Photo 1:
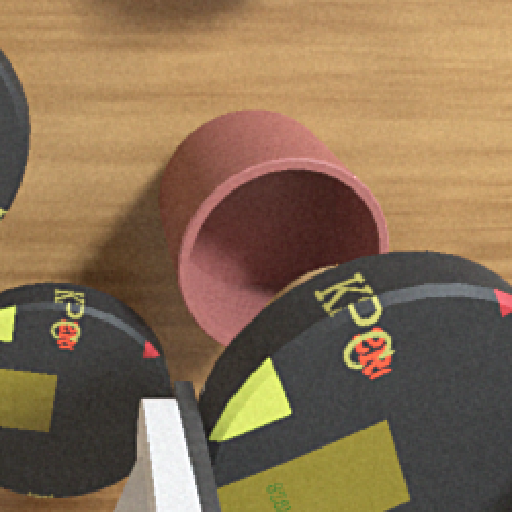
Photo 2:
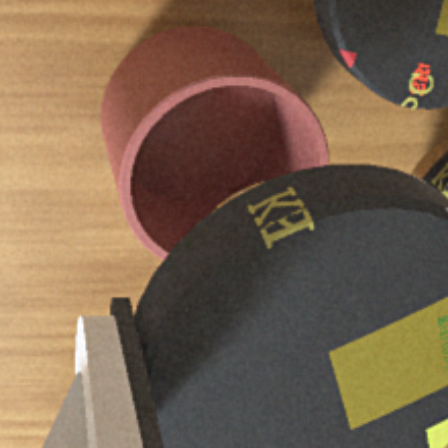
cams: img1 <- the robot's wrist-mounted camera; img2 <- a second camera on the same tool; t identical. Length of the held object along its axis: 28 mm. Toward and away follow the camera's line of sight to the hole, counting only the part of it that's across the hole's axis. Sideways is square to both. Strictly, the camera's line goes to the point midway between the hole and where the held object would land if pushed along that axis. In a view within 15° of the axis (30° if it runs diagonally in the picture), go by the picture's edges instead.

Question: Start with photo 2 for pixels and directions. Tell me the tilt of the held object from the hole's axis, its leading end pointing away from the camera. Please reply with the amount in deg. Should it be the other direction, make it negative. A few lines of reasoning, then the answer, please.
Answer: Leading end at (274, 263)
20 mm back along its center line: (317, 344)
If it were straight, that would be at (318, 344)
The difference has a component of 0.4 px toward the camera
At about 5.87 px/mm, that's 0.4 / 5.87 = 0.1 mm
Its rear end leans asin(0.1 / 20) = 0° that way
=> 0
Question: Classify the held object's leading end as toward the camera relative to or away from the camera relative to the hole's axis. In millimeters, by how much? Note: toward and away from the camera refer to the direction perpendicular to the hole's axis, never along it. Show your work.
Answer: Photo 2: leading end at (274, 263), hole at (227, 179)
Photo 1: leading end at (334, 349), hole at (287, 263)
Let g be the gap along the axis, d the offset away from photo 2's camera, and s the offset to the right in photo 2
s ≈ 0.1 mm
In photo 2 it looks 14.0 mm out along the axis: 0.48 g + 0.88 d = 14.0
In photo 1 it looks 14.2 mm out along the axis: 0.48 g - 0.88 d = 14.2
Solving: g = 29.4 mm, d = -0.1 mm
=> Toward, 0.1 mm
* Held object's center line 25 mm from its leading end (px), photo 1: (393, 455)
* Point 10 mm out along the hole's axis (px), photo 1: (301, 289)
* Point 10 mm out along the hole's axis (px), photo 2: (241, 204)
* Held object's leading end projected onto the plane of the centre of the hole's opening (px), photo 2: (227, 179)
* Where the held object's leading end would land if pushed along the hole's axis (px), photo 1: (286, 264)
